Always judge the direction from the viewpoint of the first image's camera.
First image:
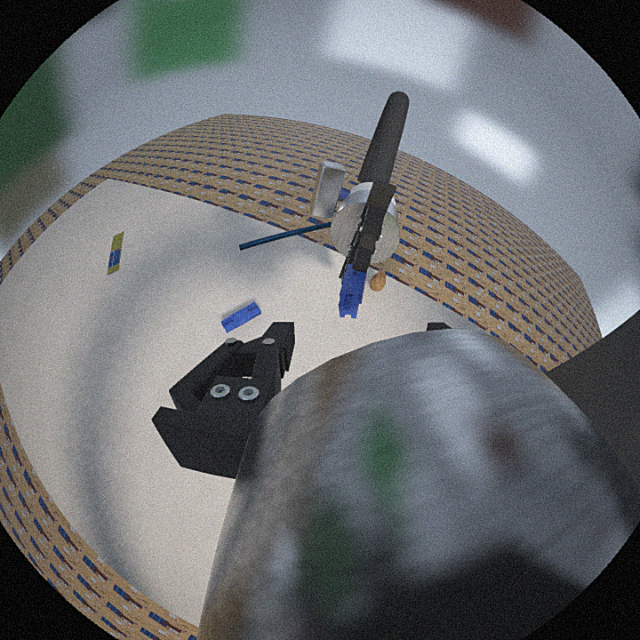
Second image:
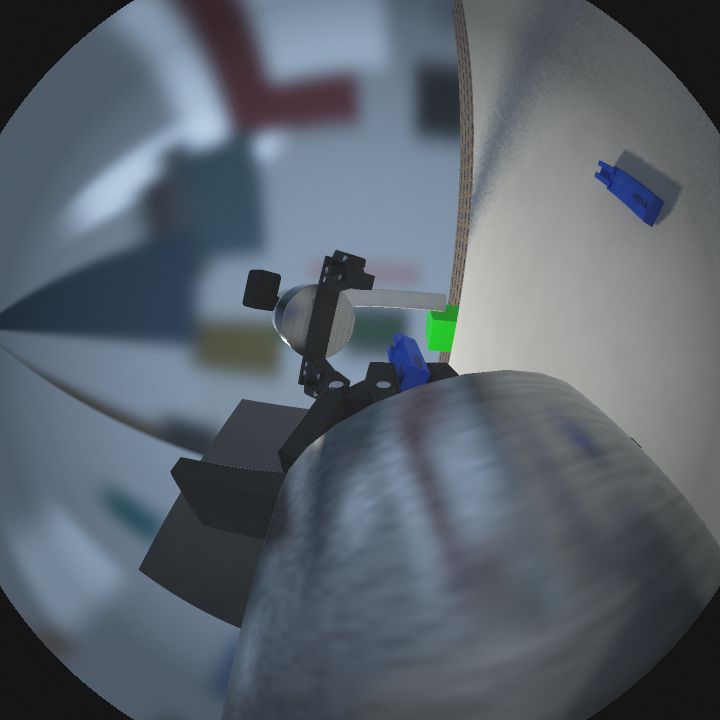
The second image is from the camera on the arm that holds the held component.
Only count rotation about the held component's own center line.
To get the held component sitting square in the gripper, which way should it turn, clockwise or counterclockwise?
clockwise
